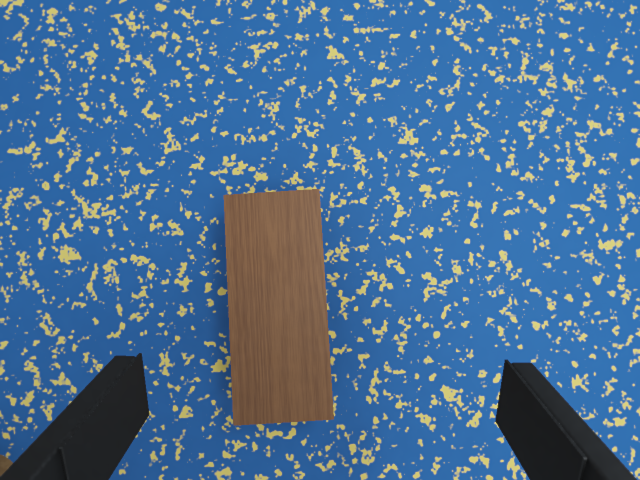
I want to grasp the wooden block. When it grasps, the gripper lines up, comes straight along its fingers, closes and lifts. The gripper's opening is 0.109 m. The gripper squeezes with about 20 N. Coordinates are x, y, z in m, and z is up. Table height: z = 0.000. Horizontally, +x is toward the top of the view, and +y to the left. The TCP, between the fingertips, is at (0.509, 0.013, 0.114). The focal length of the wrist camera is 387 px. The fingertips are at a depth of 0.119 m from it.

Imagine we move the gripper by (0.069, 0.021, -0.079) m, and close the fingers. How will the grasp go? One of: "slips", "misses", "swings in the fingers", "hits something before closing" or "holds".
holds

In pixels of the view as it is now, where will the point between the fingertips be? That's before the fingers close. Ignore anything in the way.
(282, 207)

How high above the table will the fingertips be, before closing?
0.035 m
